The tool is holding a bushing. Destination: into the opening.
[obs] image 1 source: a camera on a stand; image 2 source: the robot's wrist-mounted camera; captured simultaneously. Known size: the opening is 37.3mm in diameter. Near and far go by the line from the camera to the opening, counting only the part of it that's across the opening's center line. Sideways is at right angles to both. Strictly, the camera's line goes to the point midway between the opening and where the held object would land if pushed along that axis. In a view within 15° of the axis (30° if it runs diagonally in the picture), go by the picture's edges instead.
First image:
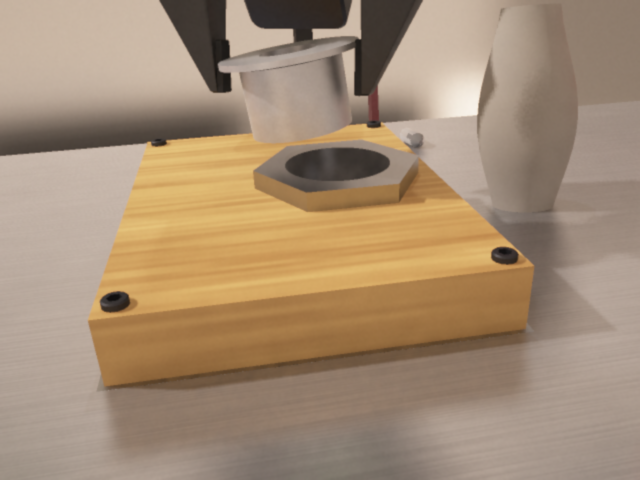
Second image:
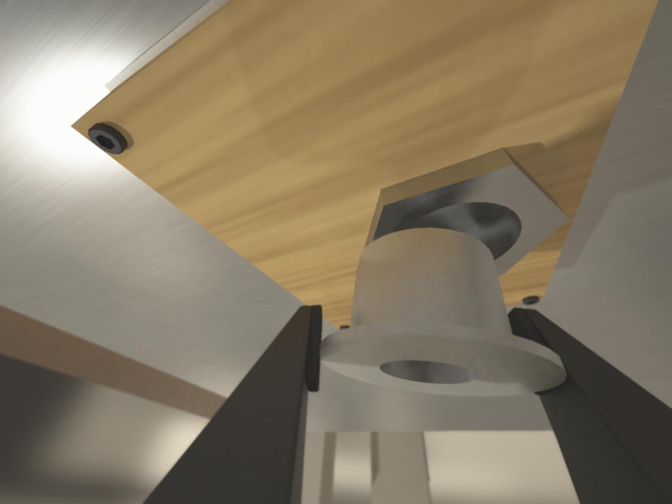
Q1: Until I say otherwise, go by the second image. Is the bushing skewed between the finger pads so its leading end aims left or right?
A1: Right
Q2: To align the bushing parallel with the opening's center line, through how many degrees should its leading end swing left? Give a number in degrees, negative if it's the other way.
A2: 7
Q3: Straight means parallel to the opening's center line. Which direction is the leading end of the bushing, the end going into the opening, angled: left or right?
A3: right
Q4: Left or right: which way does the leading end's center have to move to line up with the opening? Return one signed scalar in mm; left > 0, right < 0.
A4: -11
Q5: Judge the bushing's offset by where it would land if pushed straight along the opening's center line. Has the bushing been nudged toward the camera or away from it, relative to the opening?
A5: Toward it
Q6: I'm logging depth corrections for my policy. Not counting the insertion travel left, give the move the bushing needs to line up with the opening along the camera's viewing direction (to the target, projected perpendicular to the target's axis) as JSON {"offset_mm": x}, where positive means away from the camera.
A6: {"offset_mm": 9}
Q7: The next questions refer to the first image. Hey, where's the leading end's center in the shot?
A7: (302, 127)
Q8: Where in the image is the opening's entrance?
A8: (337, 162)
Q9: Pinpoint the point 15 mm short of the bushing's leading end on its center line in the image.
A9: (294, 85)
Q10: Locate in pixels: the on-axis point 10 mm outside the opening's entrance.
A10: (336, 135)
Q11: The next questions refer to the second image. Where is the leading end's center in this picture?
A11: (420, 270)
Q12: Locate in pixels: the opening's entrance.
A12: (453, 245)
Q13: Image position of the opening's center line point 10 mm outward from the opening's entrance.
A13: (462, 272)
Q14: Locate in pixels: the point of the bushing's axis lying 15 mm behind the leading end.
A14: (423, 321)
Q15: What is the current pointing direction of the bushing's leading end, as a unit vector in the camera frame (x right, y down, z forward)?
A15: [0.15, -0.80, 0.58]
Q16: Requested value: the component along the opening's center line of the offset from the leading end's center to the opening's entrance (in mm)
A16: 11
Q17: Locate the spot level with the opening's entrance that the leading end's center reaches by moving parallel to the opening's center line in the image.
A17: (413, 238)
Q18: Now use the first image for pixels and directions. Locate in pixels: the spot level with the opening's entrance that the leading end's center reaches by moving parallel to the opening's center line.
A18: (304, 158)
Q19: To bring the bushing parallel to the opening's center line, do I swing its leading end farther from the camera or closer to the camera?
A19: Farther
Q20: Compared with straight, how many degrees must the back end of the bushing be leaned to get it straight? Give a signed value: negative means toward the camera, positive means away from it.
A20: -2°
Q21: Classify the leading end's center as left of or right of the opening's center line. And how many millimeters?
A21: 12 mm left
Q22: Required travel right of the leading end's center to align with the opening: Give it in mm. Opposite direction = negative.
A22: 12
